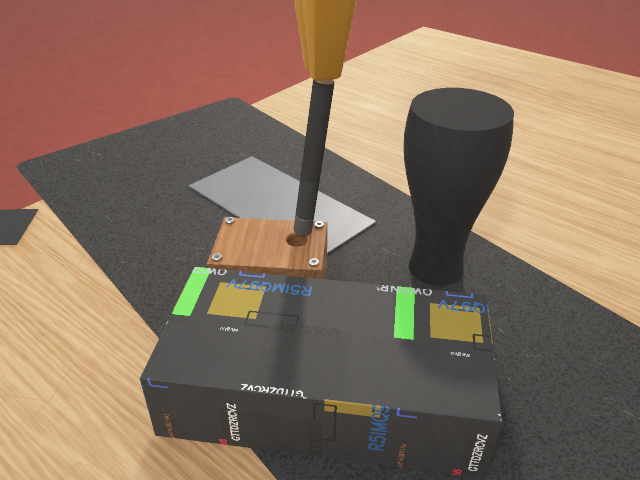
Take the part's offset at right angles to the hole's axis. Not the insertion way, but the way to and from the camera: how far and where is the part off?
7.7 mm too far from the camera
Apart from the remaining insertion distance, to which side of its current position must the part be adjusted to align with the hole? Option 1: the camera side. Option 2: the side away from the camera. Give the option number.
1
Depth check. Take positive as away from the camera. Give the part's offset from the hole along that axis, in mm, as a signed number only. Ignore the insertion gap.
+7.7
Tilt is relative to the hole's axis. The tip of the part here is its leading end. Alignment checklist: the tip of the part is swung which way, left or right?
left
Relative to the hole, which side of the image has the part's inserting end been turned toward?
Left
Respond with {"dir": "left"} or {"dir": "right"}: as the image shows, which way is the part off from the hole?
{"dir": "right"}
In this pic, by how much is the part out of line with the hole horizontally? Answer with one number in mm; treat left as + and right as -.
-3.8 mm
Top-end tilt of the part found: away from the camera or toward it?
The top end is tilted 2° away from the camera.
